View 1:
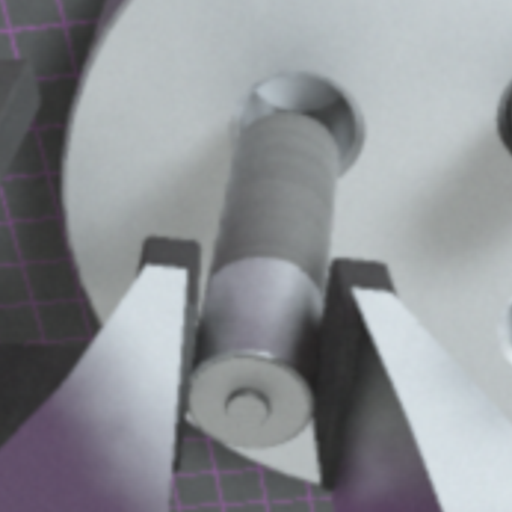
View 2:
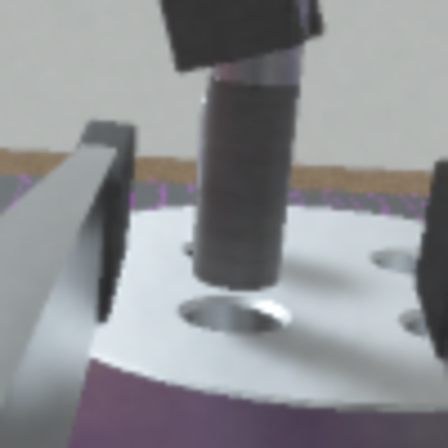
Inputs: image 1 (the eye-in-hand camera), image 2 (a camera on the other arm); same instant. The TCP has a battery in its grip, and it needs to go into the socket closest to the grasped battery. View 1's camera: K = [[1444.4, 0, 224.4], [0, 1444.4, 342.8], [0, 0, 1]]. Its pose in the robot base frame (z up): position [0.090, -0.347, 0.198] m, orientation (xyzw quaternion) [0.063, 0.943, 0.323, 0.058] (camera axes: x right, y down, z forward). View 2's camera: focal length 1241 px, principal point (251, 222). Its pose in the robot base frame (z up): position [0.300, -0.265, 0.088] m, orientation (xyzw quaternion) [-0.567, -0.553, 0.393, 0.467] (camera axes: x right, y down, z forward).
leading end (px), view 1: (286, 156)
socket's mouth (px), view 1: (297, 132)
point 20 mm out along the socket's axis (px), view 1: (292, 210)
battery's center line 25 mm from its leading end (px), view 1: (269, 266)
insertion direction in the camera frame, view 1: [0.07, -0.62, 0.79]
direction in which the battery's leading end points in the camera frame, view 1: [0.12, -0.63, 0.76]
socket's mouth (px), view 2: (233, 313)
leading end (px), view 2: (235, 276)
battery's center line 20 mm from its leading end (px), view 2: (247, 157)
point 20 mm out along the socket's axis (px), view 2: (242, 195)
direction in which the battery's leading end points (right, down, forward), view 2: [-0.09, 0.95, 0.30]
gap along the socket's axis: 7 mm
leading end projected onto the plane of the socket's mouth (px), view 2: (232, 316)
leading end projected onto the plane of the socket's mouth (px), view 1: (288, 131)

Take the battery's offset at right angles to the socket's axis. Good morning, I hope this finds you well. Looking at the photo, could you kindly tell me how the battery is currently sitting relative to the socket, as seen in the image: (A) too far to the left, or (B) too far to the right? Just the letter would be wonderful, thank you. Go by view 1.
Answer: A

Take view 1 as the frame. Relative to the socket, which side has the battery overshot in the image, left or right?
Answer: Left

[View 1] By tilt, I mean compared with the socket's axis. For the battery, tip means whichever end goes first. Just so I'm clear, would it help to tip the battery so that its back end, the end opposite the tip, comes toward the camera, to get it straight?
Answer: Yes

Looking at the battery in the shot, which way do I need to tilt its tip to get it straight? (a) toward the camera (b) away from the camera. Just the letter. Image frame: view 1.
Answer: b
